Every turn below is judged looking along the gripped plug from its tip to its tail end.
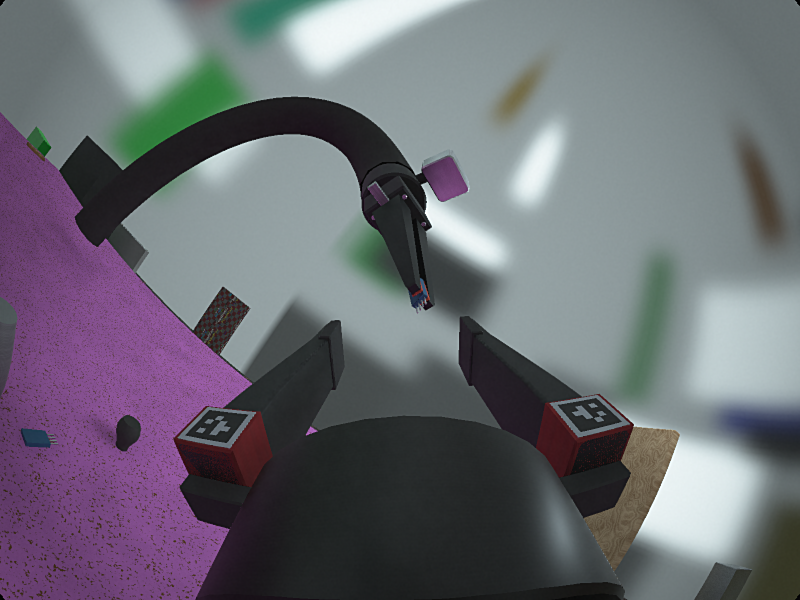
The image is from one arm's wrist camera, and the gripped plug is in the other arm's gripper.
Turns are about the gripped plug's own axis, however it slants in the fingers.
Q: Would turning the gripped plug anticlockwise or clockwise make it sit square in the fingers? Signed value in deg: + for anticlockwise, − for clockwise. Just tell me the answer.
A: -19
